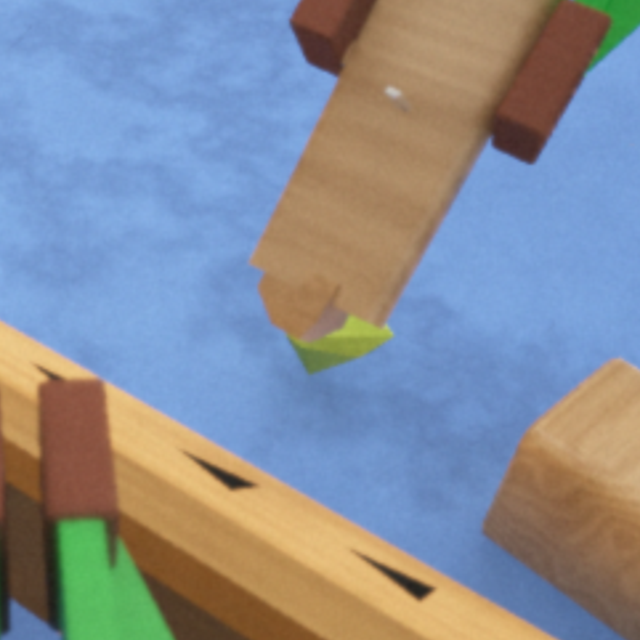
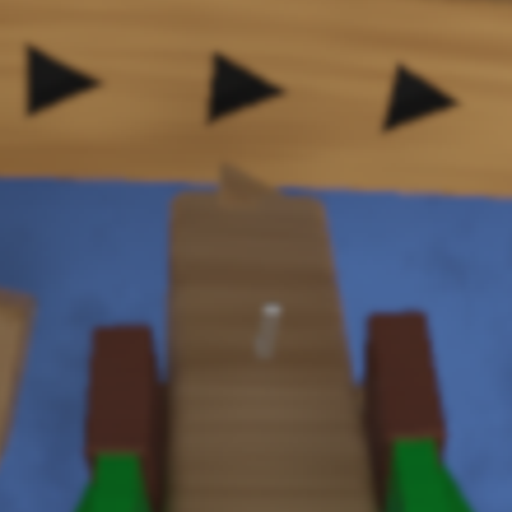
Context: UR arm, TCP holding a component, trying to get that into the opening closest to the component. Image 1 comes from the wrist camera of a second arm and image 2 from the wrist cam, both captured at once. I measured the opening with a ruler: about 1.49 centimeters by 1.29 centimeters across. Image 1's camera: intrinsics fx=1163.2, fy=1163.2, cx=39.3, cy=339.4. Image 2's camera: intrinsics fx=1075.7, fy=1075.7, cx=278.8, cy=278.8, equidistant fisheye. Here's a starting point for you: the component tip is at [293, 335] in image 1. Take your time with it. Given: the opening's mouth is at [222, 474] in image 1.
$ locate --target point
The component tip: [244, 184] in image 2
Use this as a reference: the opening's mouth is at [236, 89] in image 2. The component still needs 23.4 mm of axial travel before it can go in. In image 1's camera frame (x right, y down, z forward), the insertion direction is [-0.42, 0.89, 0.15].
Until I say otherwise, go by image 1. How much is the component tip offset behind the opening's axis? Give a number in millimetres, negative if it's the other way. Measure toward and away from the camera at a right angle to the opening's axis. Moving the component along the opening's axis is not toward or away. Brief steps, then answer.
Image 1: tip at [293, 335], opening at [222, 474]
Image 2: tip at [244, 184], opening at [236, 89]
Let g be the gap along the axis, d the offset away from image 1's camera, and s the offset to the right in image 1
s ≈ 0.0 mm
In image 1 it looks 22.9 mm out along the axis: 0.98 g + 0.19 d = 22.9
In image 2 it looks 13.5 mm out along the axis: 0.58 g + 0.81 d + 0.08 s = 13.5
Solving: g = 23.4 mm, d = -0.1 mm
Answer: -0.1
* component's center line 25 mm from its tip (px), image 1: [374, 181]
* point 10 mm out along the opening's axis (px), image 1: [252, 415]
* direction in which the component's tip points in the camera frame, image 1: [-0.43, 0.89, 0.16]
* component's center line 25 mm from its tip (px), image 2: [254, 313]
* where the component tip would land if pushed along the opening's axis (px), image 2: [236, 89]
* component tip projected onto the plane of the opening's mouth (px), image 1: [222, 474]
